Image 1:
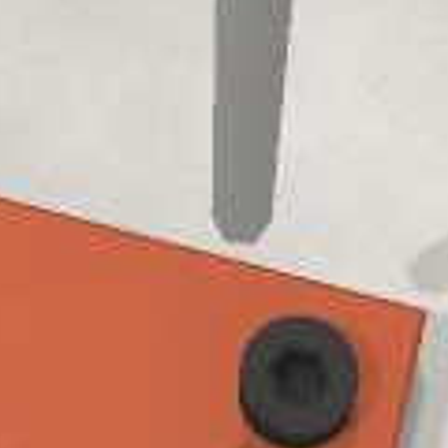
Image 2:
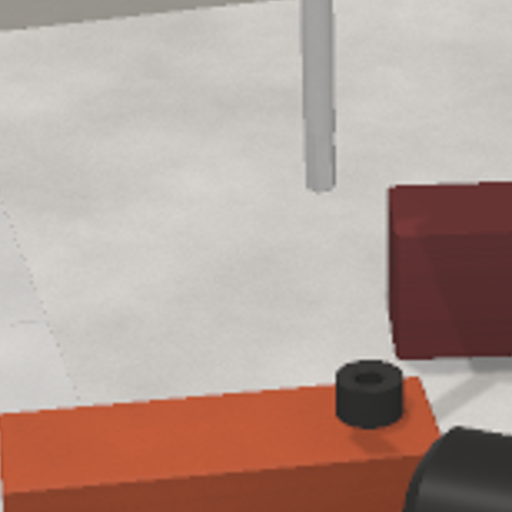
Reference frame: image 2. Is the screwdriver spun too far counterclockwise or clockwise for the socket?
Counterclockwise
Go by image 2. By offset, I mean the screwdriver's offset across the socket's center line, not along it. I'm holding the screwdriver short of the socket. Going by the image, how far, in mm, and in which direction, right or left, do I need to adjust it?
8 mm, right
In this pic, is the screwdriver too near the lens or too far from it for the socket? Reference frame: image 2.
Too far
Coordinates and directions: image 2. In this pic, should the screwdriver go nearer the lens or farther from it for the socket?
Nearer
